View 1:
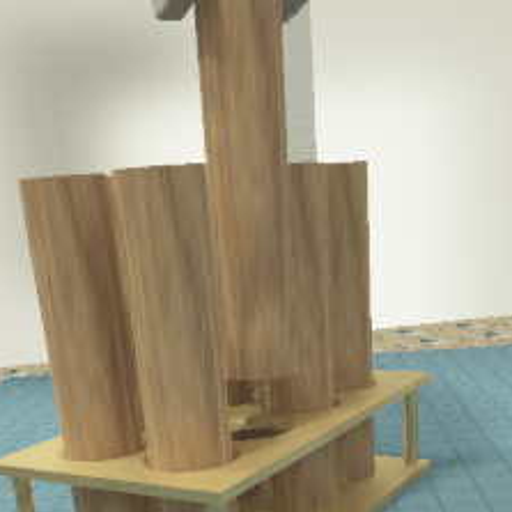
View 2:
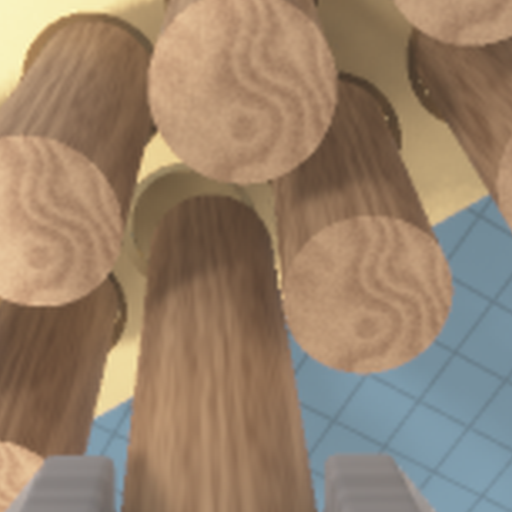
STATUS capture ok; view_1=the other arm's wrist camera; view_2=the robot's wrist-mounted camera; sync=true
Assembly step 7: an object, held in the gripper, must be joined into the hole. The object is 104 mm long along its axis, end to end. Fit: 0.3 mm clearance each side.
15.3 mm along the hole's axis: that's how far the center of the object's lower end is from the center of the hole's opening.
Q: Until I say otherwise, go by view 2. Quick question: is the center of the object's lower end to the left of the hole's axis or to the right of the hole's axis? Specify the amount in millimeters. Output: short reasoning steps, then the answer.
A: Tip at [211, 254], hole at [189, 230]
Gap along the axis ≈ 15.3 mm
Pushed straight in, it lands at [213, 225]
Its miss has a component of 23.0 px to the right
Scale that way ≈ 5.27 px/mm
Offset = 23.0 / 5.27 = 4.4 mm
So: Right, 4.4 mm
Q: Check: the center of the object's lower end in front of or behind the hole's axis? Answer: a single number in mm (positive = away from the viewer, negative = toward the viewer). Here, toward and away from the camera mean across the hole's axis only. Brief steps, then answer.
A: View 2: tip at [211, 254], hole at [189, 230]
View 1: tip at [259, 373], hole at [251, 428]
Let g be the gap along the axis, d the offset away from view 2's camera, and s the offset to the right in view 2
s ≈ 4.4 mm
In view 2 it looks 3.8 mm out along the axis: 0.34 g + 0.94 d - 0.03 s = 3.8
In view 1 it looks 15.5 mm out along the axis: 0.97 g - 0.24 d + 0.08 s = 15.5
Solving: g = 15.3 mm, d = -1.3 mm
So: -1.3
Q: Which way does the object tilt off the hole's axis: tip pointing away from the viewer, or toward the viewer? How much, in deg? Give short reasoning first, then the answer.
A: If it were straight, the object would be seen about 21° from end-on
It's seen about 20° from end-on
Its tail end leans 21 - 20 = 1° toward the viewer, so its tip points away from the viewer
So: Away, 1 degree
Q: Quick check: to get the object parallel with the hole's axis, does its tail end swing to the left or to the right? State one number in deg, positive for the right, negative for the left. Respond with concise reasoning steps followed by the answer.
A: Tip at [211, 254]
50 mm back along its center line: [215, 377]
If it were straight, that would be at [204, 383]
The difference has a component of 9.8 px to the right
At about 7.13 px/mm, that's 9.8 / 7.13 = 1.4 mm
Its tail end leans asin(1.4 / 50) = 2° that way, so its tip points to the left
So: -2
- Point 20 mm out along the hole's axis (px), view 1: [245, 360]
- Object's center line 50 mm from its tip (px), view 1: [248, 187]
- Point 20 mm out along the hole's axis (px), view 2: [185, 269]
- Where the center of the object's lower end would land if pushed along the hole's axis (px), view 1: [263, 424]
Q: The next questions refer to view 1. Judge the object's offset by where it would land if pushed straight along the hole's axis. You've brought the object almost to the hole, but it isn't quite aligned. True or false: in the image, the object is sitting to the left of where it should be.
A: False
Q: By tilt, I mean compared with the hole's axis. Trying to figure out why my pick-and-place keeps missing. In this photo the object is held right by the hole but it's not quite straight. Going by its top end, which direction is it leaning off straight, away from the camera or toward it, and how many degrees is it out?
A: Away from the camera, 2°
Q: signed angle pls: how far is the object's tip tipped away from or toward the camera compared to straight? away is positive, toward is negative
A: -2°
